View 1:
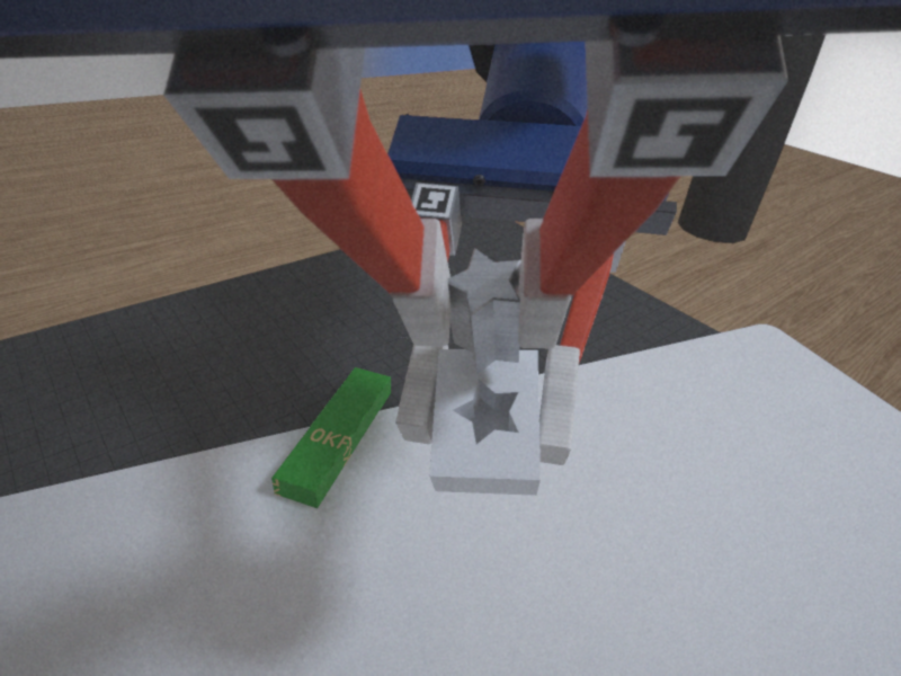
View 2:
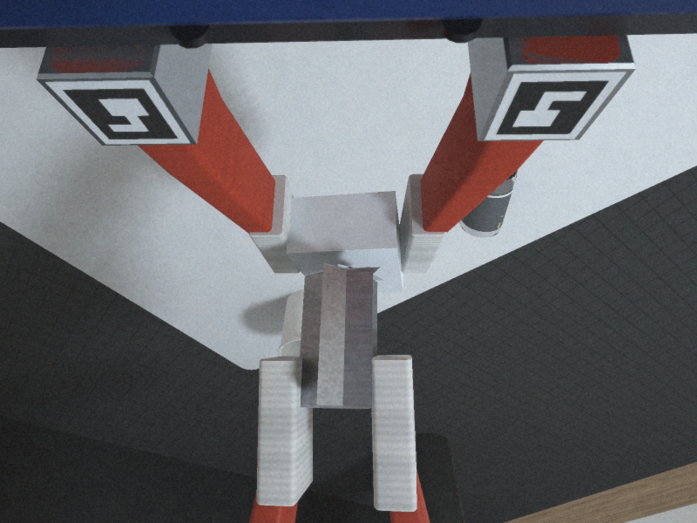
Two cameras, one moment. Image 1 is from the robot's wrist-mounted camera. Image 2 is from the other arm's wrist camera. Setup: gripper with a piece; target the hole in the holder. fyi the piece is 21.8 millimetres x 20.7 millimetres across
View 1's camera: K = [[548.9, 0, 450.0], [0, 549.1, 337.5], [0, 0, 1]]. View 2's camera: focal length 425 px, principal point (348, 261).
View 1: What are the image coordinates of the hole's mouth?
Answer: (488, 411)

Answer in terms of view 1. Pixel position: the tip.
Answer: (489, 344)

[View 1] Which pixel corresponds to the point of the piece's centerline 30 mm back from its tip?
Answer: (487, 293)

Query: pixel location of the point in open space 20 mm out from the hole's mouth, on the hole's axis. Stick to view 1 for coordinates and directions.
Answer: (487, 384)

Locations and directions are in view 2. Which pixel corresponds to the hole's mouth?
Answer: (354, 274)

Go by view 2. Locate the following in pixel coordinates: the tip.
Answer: (343, 274)

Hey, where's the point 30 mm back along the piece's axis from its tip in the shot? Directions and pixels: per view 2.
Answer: (340, 382)

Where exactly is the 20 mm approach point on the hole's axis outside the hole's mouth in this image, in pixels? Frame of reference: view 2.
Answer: (353, 333)

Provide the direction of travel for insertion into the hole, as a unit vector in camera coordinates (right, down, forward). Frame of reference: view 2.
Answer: [0.02, -0.93, 0.36]

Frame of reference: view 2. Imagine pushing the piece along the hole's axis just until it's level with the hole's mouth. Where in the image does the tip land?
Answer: (343, 252)

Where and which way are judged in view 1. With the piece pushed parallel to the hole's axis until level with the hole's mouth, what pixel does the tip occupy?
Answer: (490, 354)

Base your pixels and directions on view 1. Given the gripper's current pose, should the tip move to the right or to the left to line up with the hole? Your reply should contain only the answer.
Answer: Left

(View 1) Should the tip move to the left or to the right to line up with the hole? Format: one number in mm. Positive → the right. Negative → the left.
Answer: -1

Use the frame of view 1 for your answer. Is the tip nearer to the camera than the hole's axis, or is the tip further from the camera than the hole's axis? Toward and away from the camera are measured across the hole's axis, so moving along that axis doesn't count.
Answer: Further

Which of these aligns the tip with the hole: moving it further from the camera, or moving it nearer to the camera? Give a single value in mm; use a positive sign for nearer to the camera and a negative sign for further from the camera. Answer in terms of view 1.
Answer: 20
